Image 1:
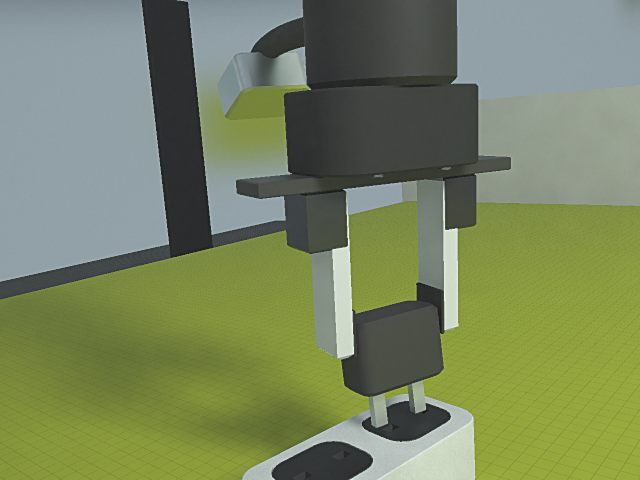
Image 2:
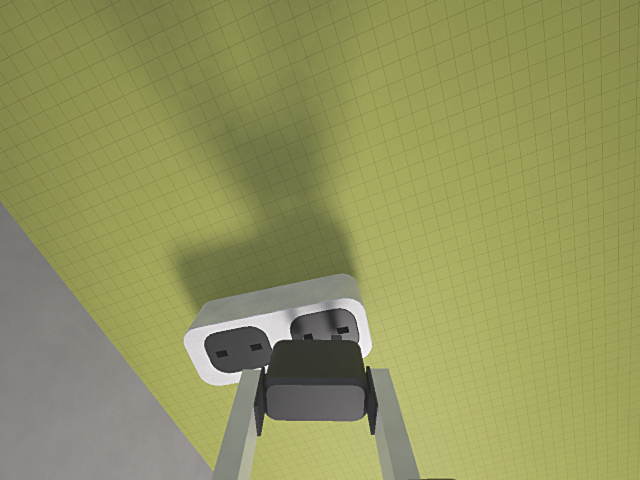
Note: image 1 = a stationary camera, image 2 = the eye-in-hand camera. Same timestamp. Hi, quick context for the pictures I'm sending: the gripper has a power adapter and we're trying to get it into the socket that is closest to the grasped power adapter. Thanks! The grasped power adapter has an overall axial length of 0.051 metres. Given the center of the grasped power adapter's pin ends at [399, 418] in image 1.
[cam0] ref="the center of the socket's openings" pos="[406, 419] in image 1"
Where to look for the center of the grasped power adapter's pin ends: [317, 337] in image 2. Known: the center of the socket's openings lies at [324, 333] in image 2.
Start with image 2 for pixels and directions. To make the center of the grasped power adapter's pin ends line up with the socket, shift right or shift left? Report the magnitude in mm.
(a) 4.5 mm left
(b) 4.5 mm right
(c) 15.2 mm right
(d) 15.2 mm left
b
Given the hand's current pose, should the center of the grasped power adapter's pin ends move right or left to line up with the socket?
right
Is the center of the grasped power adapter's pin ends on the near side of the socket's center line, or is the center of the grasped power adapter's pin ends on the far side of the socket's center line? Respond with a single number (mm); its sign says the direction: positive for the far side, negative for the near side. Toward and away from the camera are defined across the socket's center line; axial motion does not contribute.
0.6
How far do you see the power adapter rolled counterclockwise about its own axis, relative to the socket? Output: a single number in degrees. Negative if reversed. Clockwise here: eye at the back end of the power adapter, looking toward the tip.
-13
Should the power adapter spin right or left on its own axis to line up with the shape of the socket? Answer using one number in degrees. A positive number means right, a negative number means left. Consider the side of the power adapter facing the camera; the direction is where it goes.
-13
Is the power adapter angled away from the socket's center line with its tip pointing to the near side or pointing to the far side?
far side
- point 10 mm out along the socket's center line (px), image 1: [405, 399]
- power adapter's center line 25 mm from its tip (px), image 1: [393, 366]
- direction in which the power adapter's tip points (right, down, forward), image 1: [0.13, 0.99, 0.11]
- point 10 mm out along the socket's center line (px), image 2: [325, 344]
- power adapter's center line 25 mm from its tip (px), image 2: [316, 364]
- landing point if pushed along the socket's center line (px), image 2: [317, 334]
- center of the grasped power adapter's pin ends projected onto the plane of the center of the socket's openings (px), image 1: [399, 422]
